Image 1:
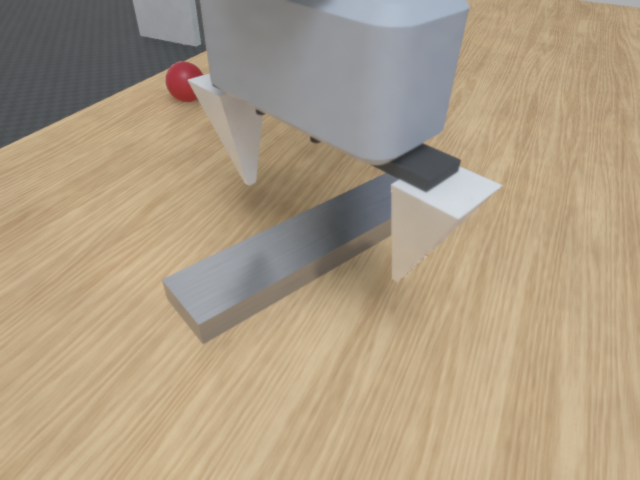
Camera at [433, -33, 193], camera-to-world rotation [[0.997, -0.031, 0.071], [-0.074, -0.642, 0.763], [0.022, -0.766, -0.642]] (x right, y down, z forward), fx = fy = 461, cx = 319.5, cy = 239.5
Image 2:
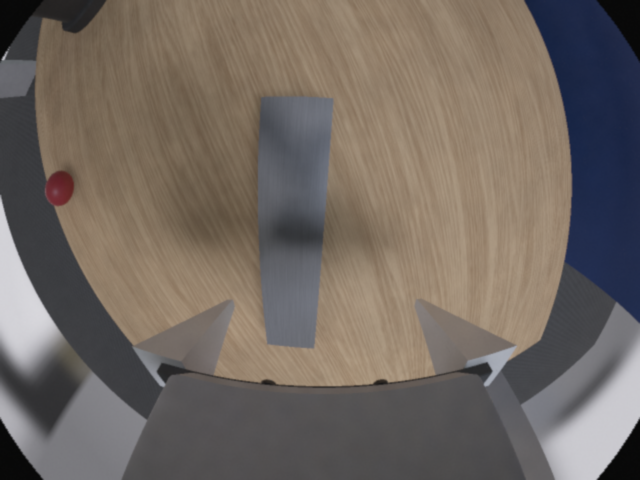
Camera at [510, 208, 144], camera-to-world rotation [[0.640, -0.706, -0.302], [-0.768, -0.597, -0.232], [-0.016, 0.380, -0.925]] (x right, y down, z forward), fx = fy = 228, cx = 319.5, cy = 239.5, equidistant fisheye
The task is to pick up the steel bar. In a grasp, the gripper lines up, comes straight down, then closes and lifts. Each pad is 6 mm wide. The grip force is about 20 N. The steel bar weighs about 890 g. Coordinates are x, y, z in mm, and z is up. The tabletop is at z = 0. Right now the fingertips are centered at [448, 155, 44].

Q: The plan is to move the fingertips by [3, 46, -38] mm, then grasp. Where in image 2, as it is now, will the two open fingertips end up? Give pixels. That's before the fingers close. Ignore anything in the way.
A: [202, 230] and [355, 228]

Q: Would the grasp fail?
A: No
